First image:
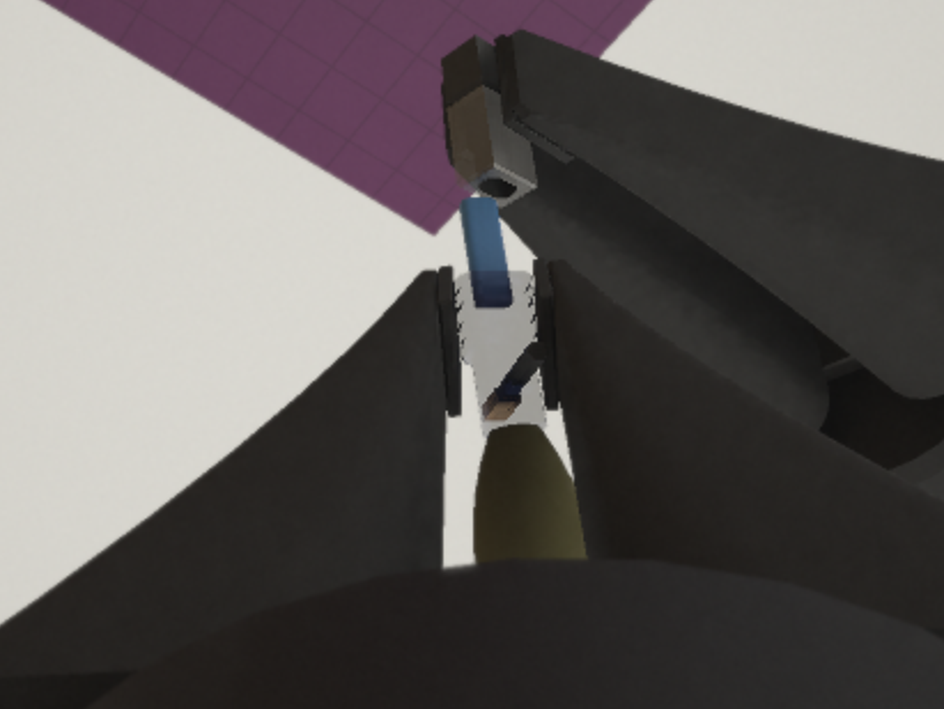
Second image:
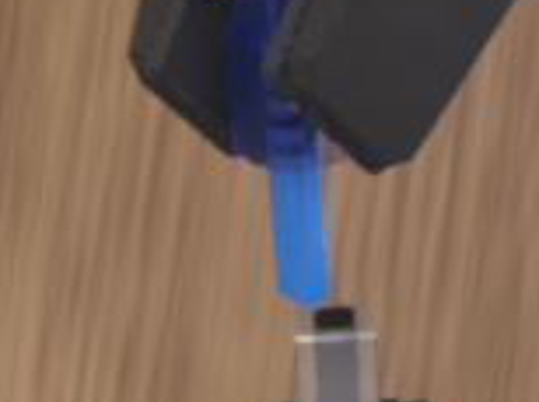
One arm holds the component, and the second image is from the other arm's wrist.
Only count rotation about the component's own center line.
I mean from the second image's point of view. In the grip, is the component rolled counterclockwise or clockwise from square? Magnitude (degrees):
18.7° clockwise
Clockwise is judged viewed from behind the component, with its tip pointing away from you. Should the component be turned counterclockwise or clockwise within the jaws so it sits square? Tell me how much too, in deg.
18.7° counterclockwise
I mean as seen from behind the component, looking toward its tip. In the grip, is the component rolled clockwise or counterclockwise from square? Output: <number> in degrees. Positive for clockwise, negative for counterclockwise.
18.7
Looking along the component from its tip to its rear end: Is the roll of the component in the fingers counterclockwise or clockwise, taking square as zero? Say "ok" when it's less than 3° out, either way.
Counterclockwise
